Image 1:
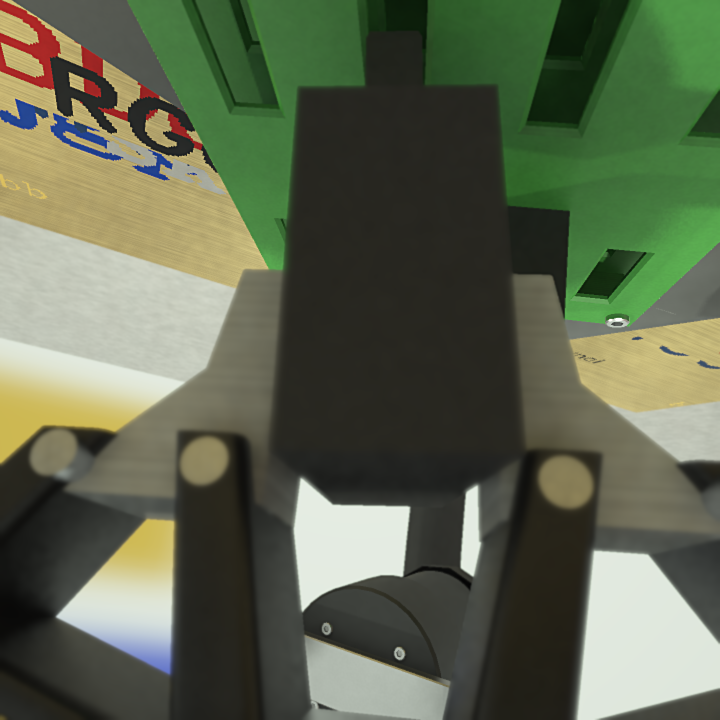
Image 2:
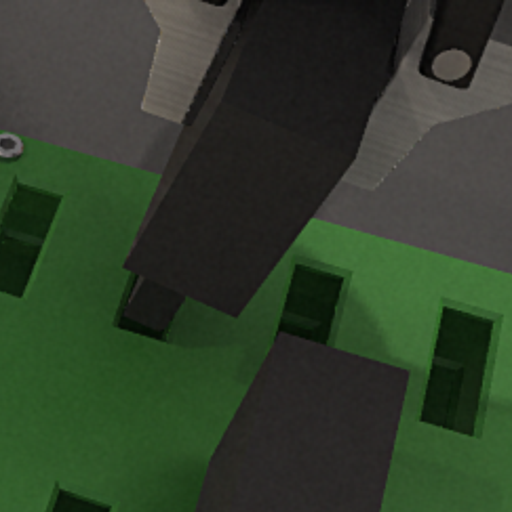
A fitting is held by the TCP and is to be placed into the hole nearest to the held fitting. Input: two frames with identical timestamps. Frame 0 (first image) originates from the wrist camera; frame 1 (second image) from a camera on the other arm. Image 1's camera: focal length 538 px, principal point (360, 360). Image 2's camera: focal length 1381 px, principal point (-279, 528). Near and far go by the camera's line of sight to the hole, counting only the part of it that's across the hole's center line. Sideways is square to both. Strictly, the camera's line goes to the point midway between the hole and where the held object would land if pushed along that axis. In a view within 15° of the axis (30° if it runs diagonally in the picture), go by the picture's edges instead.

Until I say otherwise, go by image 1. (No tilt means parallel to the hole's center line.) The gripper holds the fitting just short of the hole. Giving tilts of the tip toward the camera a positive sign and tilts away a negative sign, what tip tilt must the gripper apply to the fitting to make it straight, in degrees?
+2.6°
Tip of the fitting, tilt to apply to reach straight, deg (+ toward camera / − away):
2.6°
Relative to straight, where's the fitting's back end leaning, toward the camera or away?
It's leaning toward the camera.
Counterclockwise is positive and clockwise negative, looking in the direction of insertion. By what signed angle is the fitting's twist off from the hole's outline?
-2.7°
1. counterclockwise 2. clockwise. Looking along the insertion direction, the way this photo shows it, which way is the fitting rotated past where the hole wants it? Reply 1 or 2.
2
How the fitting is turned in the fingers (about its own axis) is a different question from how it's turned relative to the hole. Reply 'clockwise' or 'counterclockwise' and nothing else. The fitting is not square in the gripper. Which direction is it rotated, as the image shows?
clockwise
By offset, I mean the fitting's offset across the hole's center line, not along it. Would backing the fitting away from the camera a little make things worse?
Yes
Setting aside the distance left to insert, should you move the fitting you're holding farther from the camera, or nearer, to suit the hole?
Nearer
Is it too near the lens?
No
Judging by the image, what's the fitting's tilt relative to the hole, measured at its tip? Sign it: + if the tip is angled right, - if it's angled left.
-7.4°
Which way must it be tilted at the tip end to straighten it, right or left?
right
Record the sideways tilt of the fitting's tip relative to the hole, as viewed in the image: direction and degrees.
Left, 7.4°
